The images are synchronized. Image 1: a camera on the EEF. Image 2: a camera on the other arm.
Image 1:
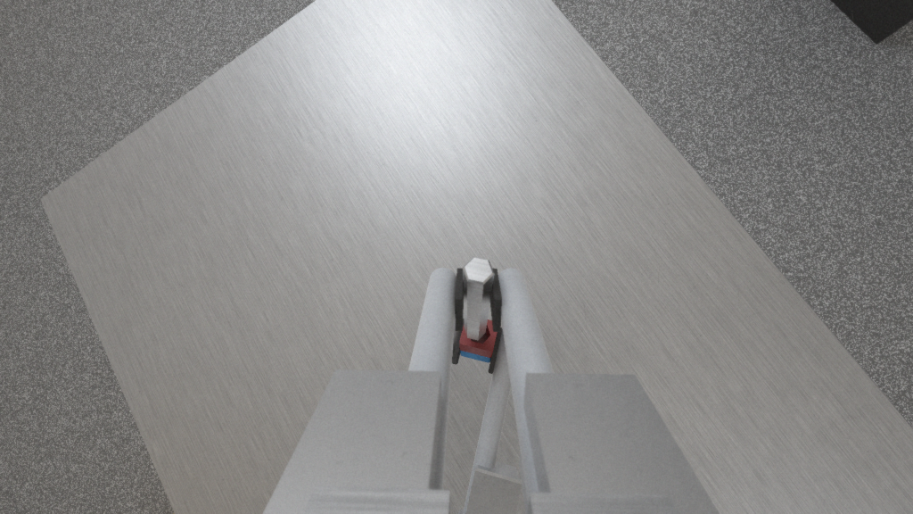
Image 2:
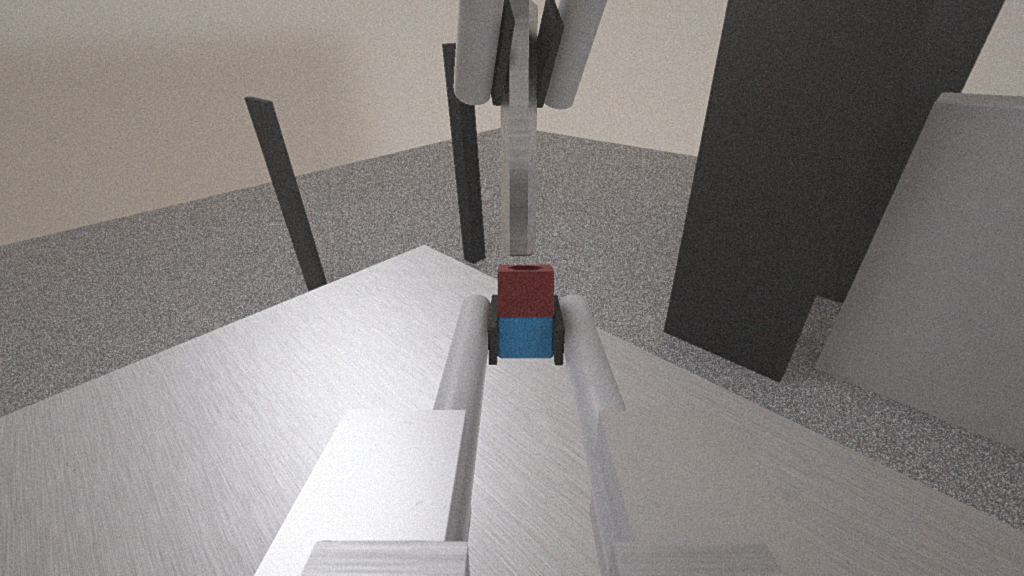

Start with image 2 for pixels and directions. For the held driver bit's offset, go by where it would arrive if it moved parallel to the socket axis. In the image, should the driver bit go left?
No
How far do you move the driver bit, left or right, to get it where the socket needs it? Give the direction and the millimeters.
2 mm right
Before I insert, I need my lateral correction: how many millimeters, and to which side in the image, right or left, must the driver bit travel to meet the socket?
2 mm, right
